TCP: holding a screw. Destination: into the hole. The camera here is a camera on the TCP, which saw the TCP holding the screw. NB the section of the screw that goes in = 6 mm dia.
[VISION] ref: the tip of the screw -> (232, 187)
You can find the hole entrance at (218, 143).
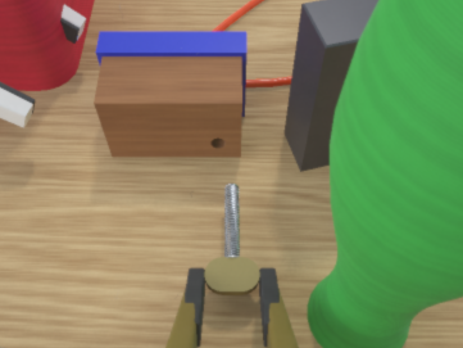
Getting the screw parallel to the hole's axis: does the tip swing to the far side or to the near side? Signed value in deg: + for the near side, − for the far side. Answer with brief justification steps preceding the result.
If it were straight, the screw would be seen about 54° from end-on
It's seen about 54° from end-on
Its tail end leans 54 - 54 = 0°
Final answer: 0
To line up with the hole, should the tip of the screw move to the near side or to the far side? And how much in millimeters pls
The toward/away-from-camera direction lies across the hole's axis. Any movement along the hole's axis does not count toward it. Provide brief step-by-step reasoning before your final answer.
Tip at (232, 187), hole at (218, 143)
Gap along the axis ≈ 23.0 mm
Pushed straight in, it lands at (232, 143)
Its miss has a component of 0.3 px to the near side
Scale that way ≈ 1.58 px/mm
Offset = 0.3 / 1.58 = 0.2 mm
Final answer: Far side, 0.2 mm
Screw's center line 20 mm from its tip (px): (232, 229)
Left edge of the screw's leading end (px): (224, 187)
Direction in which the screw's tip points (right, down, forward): [0.00, -0.89, 0.46]
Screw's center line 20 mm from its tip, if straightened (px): (232, 229)
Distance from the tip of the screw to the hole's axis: 5.9 mm
